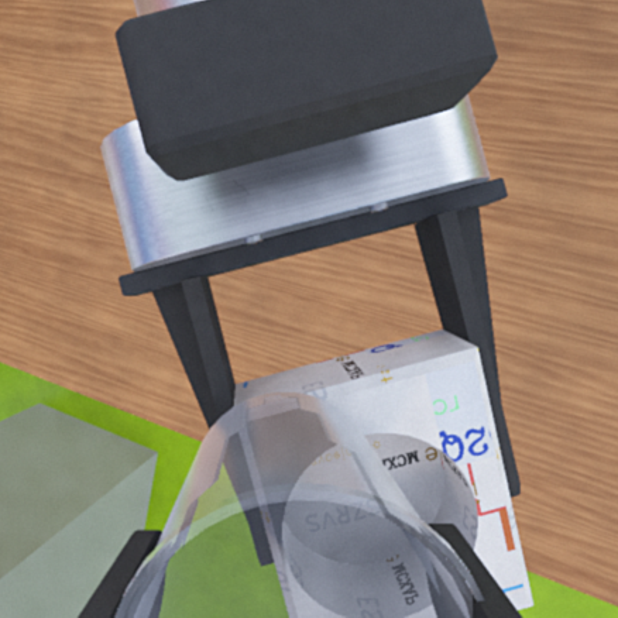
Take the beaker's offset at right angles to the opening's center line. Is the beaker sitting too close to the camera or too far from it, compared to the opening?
Too close
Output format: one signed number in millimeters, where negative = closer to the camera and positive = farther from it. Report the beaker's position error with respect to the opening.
-22.5
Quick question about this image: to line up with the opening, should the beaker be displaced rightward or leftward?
It should be displaced rightward.
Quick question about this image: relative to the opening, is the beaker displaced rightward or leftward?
It's displaced leftward.
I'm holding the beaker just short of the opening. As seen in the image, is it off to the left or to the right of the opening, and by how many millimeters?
To the left, 20.6 mm
